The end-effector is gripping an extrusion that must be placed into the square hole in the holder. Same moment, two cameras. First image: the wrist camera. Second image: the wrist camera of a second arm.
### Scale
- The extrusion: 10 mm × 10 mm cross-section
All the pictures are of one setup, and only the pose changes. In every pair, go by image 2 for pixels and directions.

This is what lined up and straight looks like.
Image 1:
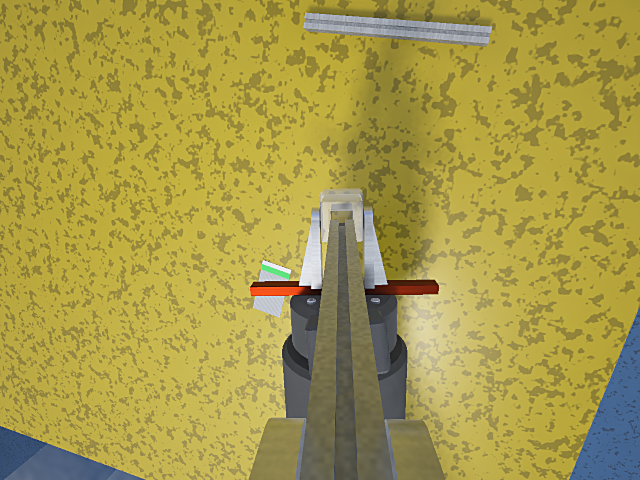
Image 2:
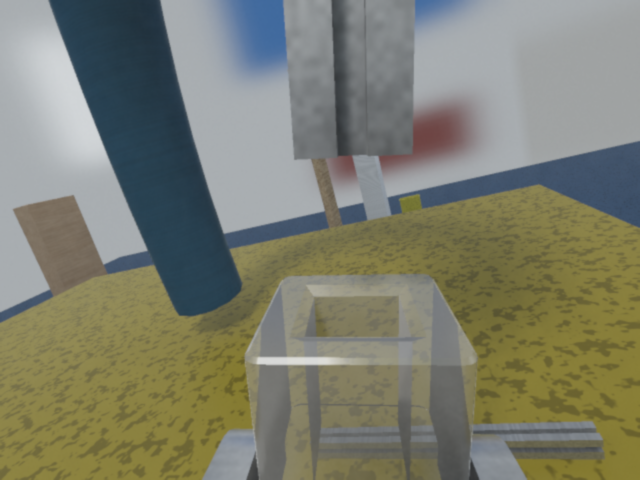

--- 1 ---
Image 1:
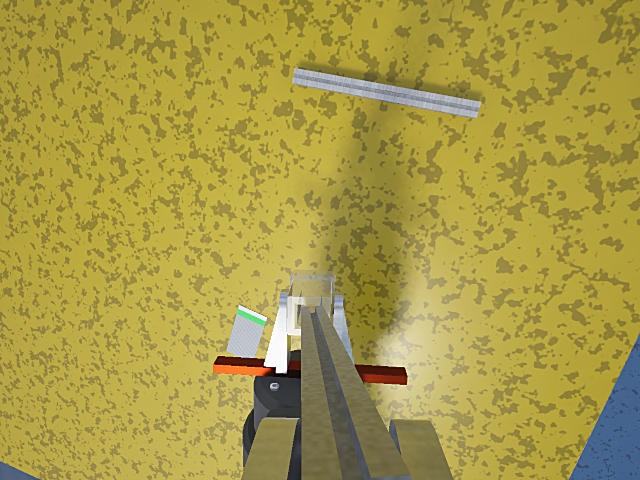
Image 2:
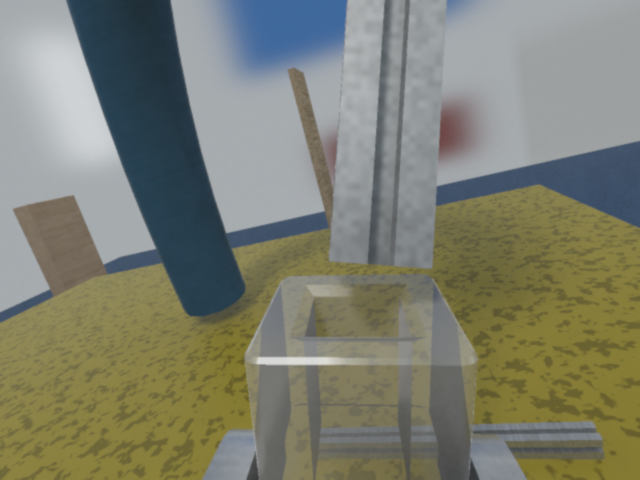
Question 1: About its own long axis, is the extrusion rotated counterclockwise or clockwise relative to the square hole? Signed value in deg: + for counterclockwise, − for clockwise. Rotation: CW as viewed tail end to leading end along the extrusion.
3.8
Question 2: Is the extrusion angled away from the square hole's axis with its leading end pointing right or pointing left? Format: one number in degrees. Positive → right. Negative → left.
-4.8
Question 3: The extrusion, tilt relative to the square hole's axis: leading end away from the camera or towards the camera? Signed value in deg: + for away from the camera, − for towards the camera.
-19.4
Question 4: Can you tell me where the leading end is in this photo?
(373, 264)
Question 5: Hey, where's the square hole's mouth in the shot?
(356, 306)
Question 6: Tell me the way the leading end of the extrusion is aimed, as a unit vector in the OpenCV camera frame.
[-0.07, 1.00, -0.06]
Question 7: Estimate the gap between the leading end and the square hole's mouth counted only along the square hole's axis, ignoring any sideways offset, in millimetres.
4.2
